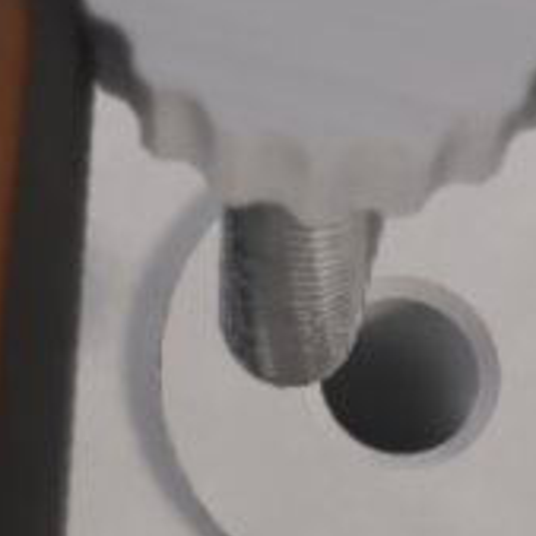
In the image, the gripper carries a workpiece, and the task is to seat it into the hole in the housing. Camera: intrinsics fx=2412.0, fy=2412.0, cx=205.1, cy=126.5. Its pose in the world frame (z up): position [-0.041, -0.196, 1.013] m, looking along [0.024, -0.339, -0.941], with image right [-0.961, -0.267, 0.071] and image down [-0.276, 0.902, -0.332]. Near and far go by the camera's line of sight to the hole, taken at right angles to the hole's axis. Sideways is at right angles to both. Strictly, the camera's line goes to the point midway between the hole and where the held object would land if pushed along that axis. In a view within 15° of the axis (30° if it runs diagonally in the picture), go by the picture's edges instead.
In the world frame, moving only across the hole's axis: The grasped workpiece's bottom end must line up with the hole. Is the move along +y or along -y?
-y
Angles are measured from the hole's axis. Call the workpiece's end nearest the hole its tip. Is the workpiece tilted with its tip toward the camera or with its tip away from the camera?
It's tilted 2° with its tip away from the camera.
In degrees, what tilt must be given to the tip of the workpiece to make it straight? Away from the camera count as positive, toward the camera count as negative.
-2°
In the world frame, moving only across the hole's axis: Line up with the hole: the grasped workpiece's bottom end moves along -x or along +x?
-x
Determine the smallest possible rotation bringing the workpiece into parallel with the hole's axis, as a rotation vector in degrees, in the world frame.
[1, -4, 0]
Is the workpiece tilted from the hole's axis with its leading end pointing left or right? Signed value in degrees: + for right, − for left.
+4
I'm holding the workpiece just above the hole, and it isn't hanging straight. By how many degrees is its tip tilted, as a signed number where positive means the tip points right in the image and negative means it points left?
4°
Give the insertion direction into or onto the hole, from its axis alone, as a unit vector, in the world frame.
[0.00, 0.00, -1.00]
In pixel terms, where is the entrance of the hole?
(401, 371)
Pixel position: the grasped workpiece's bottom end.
(288, 321)
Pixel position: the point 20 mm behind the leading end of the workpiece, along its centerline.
(307, 173)
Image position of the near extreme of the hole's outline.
(366, 441)
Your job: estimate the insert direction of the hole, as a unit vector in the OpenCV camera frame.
[-0.07, 0.33, 0.94]
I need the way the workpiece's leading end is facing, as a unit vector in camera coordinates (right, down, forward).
[0.00, 0.33, 0.94]
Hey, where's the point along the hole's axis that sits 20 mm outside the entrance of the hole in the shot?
(480, 245)
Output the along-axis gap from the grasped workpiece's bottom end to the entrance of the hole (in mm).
7.4 mm
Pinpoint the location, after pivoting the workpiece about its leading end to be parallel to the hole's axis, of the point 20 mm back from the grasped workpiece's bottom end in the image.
(348, 173)
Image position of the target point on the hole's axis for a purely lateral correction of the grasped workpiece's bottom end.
(427, 329)
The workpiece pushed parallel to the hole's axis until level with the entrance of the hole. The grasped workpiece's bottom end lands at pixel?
(271, 363)
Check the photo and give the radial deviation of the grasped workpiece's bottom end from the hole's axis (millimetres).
6.0 mm
